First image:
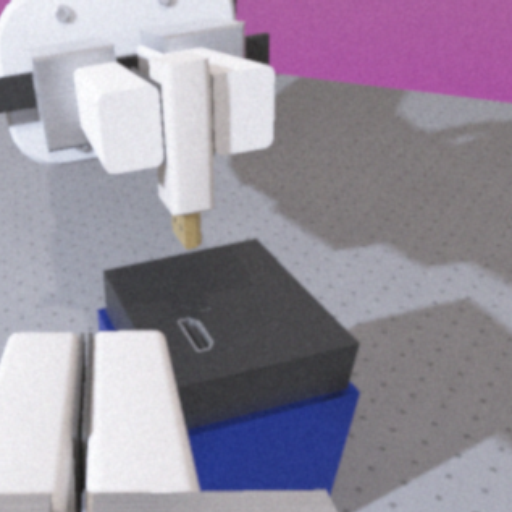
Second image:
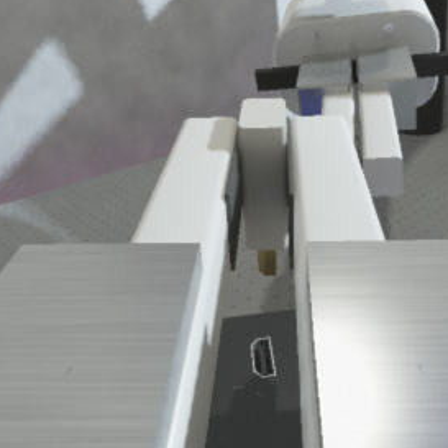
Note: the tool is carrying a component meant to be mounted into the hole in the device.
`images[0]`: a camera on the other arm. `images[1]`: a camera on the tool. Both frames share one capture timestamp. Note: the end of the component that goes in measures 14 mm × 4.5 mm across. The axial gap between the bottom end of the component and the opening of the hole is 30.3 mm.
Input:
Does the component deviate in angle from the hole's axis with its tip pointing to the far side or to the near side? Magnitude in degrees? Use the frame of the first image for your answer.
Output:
near side, 8°
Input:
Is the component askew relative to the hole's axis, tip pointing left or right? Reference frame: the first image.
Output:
right
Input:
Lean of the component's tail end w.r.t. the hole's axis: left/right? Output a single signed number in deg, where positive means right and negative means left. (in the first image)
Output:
-5
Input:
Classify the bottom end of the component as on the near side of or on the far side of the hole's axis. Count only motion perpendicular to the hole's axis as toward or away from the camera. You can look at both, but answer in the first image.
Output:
near side
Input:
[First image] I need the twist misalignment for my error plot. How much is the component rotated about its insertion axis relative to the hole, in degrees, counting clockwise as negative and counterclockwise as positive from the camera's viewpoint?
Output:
-8°
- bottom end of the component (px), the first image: (187, 239)
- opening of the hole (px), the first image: (196, 333)
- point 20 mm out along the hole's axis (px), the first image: (199, 272)
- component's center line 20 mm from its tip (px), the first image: (183, 155)
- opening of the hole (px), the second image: (262, 356)
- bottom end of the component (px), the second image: (267, 258)
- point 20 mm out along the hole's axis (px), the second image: (257, 294)
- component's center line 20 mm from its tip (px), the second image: (265, 191)
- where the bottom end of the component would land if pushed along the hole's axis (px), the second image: (274, 355)
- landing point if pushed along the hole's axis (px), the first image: (185, 336)
